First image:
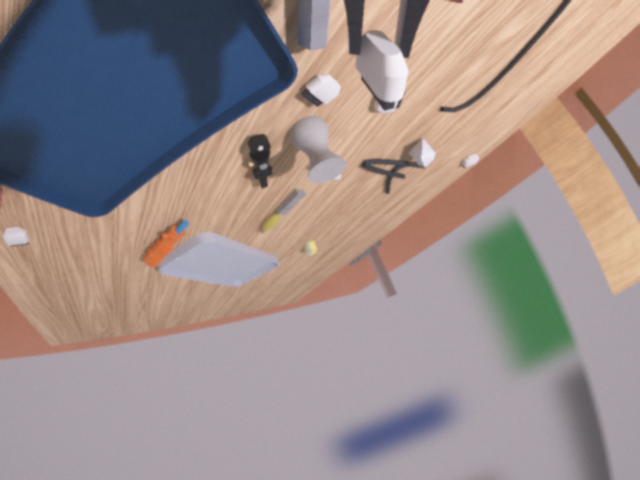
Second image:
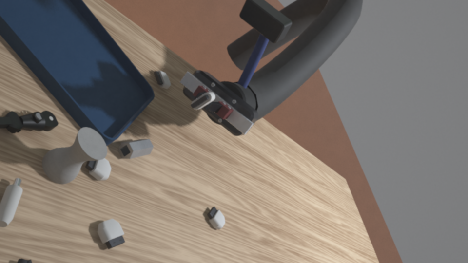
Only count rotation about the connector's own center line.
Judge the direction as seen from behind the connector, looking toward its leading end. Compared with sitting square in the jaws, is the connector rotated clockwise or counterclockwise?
counterclockwise
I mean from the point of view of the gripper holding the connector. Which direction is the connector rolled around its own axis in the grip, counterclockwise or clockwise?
counterclockwise
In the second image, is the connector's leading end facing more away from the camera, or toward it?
toward
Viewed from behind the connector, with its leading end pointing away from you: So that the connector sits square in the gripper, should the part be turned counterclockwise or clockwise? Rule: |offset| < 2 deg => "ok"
clockwise
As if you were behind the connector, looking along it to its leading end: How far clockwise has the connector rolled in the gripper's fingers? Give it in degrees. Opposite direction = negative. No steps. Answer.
-22
